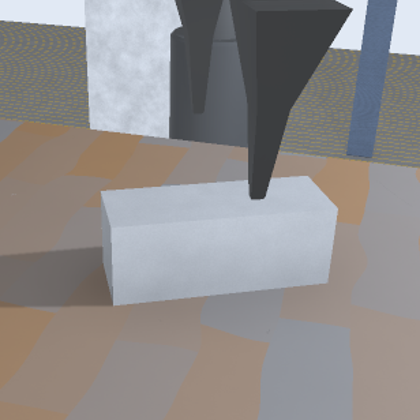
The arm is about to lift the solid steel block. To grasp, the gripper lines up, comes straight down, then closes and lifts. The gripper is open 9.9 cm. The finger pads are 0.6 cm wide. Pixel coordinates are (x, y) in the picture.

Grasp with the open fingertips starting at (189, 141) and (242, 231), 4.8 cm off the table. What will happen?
The fingers miss it, and close on air.
